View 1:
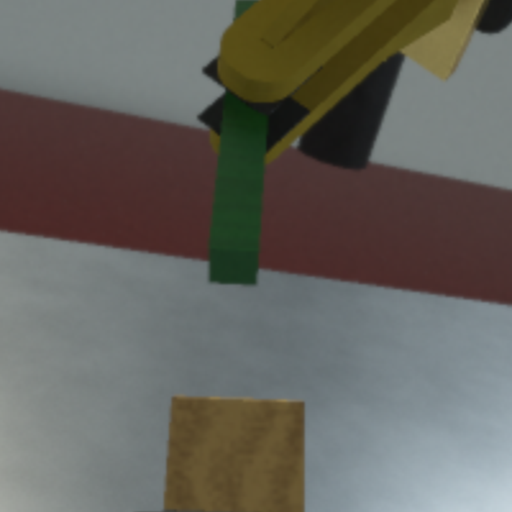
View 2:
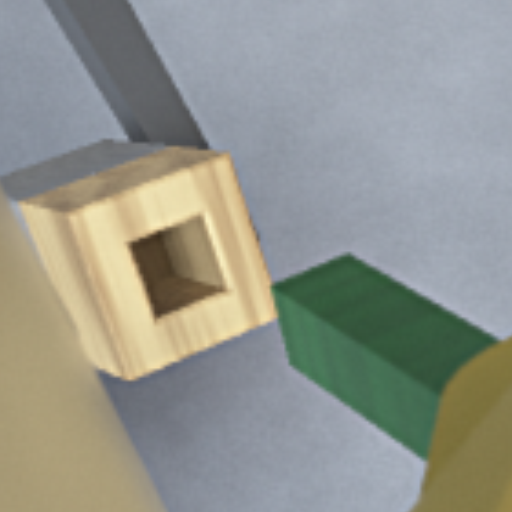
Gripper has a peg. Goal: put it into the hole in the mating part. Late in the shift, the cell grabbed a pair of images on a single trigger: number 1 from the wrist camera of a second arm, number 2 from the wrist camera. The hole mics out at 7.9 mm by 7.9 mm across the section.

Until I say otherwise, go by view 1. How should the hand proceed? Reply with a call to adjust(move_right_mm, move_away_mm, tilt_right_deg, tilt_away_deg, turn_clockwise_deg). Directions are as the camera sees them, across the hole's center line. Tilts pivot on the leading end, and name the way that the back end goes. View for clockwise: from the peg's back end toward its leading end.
adjust(1.6, -1.7, -2, -11, 0)
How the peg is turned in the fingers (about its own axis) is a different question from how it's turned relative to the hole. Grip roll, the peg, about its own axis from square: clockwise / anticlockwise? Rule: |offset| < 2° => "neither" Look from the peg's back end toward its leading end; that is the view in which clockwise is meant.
Clockwise
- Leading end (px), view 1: x=233, y=267
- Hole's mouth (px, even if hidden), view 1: x=237, y=421
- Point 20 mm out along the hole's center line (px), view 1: x=242, y=294
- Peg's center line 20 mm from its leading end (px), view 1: x=240, y=177
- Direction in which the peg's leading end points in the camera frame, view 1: [-0.08, 0.84, -0.54]
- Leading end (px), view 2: x=318, y=309
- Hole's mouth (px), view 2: x=181, y=266
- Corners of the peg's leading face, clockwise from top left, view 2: x=269, y=285, x=348, y=252, x=366, y=331, x=289, y=365
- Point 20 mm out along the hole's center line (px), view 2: x=267, y=289
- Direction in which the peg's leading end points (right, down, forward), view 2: [-0.57, -0.36, 0.74]
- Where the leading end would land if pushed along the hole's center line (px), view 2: x=201, y=277
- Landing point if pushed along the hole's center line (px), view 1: x=225, y=424
